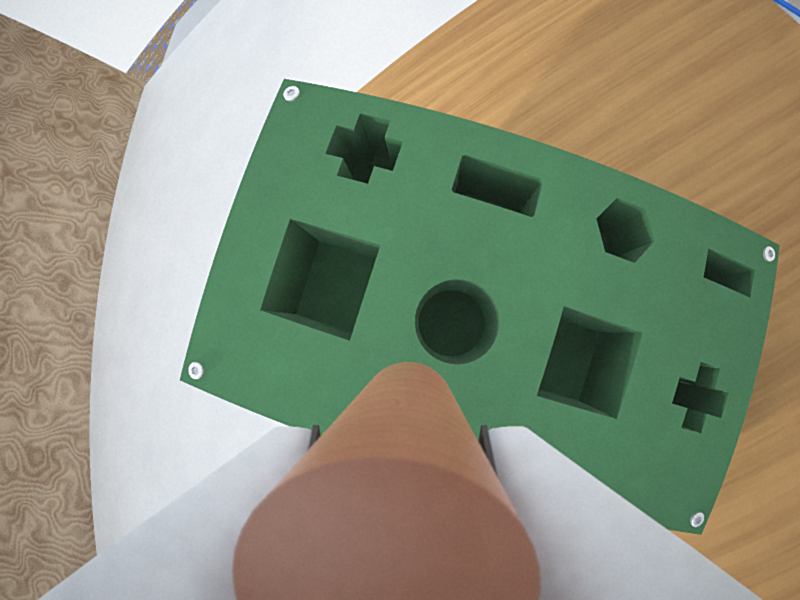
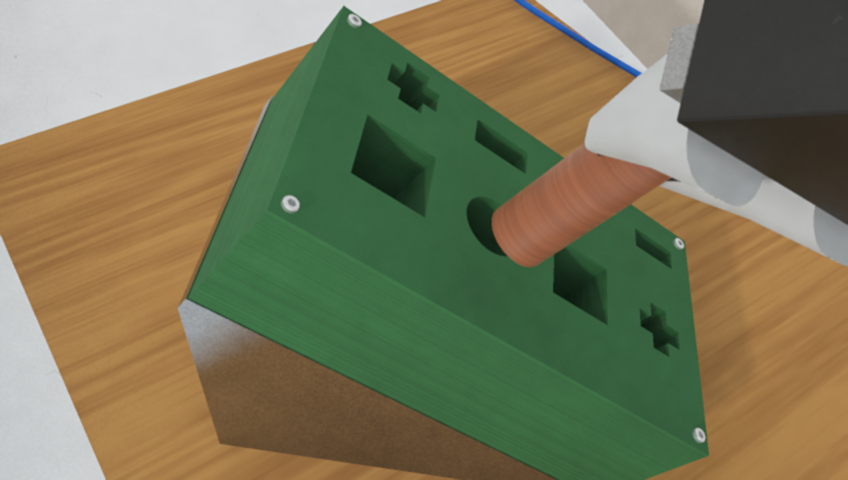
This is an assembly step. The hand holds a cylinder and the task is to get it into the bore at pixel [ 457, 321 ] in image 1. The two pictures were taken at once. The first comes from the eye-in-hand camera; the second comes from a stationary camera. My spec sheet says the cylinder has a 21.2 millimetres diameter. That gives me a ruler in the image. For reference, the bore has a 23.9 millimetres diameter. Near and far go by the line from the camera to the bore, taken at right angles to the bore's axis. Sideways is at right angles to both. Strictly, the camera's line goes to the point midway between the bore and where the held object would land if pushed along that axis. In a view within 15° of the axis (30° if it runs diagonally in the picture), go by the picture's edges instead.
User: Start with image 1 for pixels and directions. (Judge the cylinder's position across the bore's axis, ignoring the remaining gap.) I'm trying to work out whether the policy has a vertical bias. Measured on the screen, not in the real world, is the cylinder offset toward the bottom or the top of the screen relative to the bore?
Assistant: Bottom
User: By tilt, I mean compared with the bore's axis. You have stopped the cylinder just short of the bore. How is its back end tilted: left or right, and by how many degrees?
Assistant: Right, 2°
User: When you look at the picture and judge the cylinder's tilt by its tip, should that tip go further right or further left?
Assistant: The tip should go further right.
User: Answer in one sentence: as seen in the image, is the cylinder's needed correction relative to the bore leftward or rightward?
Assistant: Its needed correction is rightward.
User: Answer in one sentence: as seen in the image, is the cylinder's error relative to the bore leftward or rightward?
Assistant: Its error is leftward.
